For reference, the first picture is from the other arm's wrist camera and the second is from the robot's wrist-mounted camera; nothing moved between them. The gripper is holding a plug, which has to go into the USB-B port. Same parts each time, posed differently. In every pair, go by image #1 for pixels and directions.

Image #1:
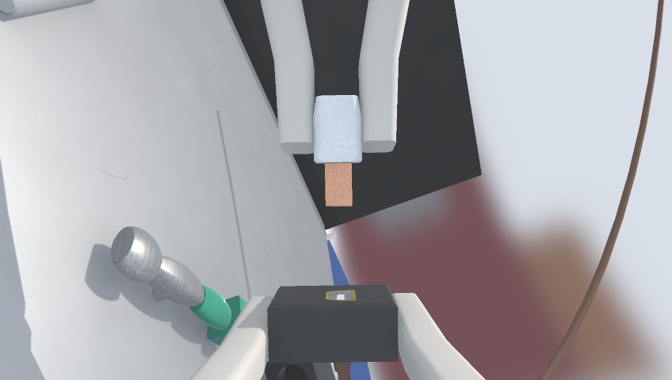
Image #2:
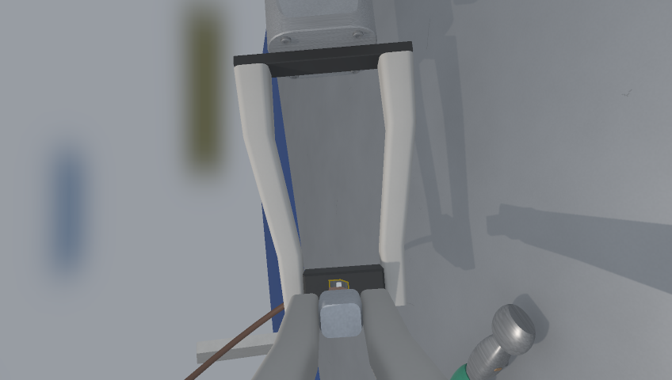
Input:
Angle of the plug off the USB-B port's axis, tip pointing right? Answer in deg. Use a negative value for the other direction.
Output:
0
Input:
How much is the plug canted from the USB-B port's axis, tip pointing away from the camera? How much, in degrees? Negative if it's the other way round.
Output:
0
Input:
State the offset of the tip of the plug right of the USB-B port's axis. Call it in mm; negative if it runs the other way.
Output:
0
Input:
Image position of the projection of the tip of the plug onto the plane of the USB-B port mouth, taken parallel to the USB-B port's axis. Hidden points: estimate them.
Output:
x=340, y=298

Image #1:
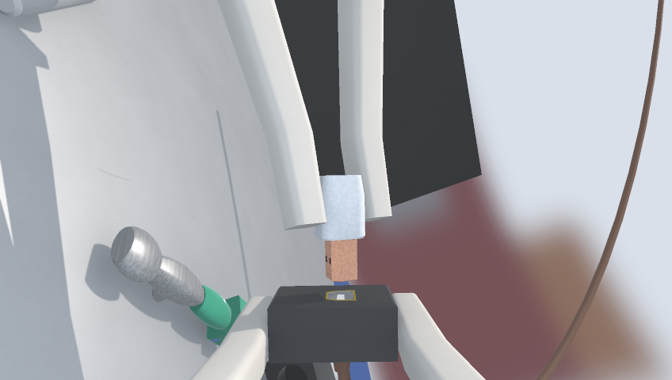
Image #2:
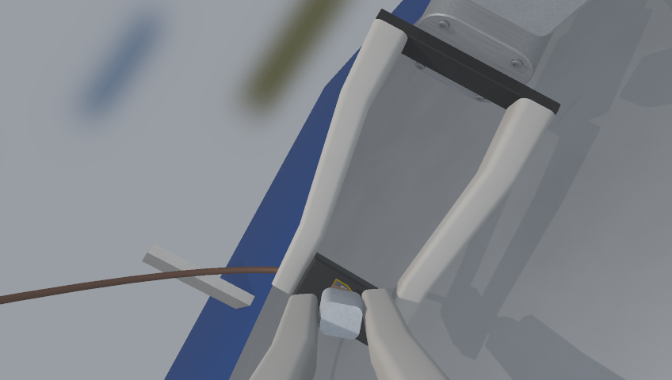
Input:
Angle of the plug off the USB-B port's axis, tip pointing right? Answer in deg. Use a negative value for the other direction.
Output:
0
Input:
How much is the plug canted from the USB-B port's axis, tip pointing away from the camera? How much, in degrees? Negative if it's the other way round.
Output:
0
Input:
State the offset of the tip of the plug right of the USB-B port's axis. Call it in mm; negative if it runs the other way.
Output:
0
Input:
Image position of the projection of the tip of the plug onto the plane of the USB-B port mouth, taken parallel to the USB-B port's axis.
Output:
x=340, y=295

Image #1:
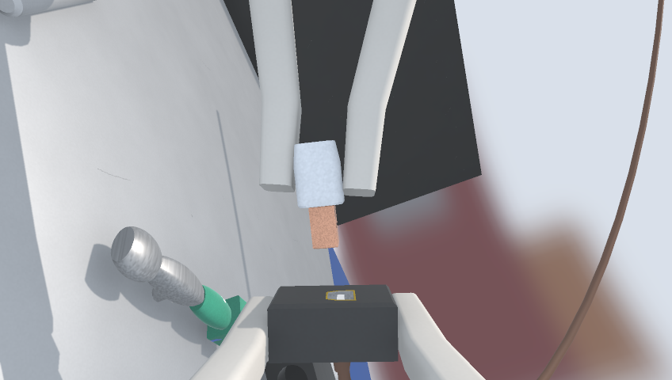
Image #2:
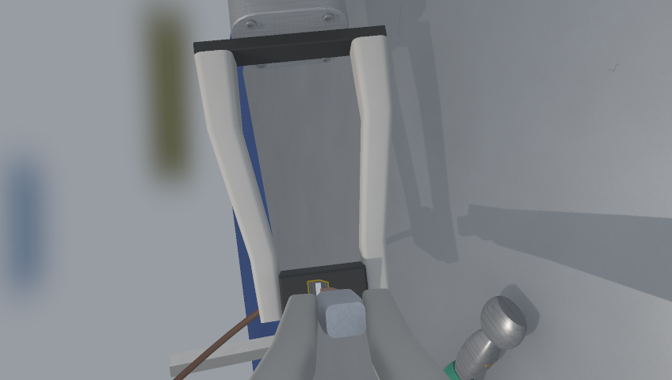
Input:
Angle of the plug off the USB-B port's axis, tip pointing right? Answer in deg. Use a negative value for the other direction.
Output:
5
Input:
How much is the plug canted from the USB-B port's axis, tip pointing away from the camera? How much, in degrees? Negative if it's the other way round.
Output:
0
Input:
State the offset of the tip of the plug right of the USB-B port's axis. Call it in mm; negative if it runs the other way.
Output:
-4
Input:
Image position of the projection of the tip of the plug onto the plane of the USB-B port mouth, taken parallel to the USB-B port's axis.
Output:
x=327, y=295
